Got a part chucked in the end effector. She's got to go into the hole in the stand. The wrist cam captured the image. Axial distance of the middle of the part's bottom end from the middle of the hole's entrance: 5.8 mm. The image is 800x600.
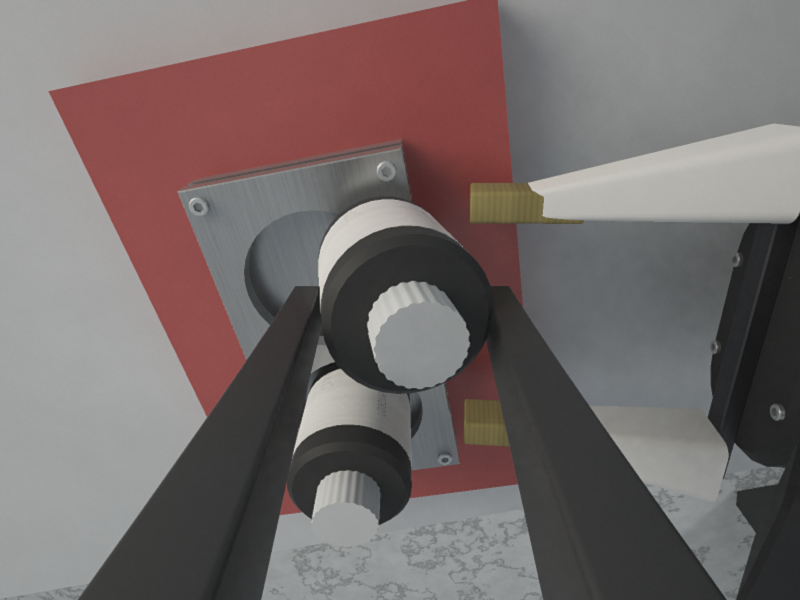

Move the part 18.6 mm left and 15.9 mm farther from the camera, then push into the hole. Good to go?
Not yet. Swing the part's rear end 8° left and 8° farther from the camera, pivoting on its leading end. Then make that move, and guide it straight in.
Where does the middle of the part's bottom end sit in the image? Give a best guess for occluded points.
(383, 259)
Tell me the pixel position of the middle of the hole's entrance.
(319, 282)
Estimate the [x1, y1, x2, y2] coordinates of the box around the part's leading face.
[325, 202, 439, 312]
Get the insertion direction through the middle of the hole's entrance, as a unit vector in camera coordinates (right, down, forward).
[0.00, -0.48, 0.88]
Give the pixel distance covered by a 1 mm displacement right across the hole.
3.0
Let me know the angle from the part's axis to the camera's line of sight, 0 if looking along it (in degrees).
19°
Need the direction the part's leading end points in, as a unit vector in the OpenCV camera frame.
[-0.17, -0.38, 0.91]
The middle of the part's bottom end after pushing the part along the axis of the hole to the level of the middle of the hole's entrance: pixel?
(383, 252)
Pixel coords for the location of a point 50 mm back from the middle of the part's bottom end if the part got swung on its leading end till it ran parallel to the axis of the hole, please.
(375, 347)
